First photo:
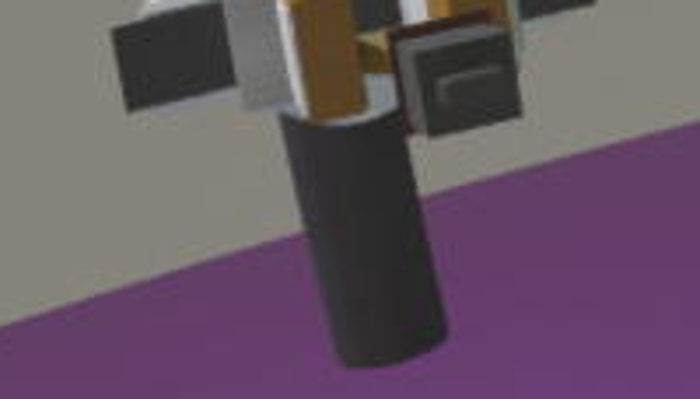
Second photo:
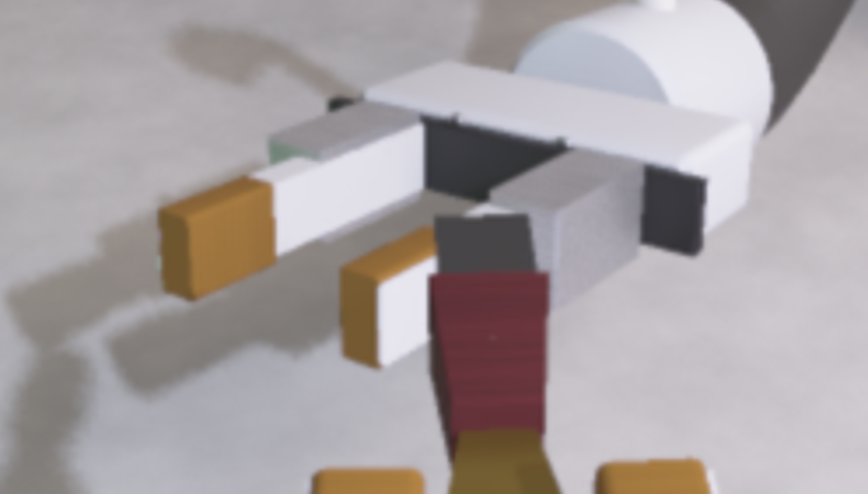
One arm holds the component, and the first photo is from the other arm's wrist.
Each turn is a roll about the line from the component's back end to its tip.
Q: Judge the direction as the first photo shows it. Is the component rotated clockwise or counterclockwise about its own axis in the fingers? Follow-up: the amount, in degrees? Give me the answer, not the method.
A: 0°
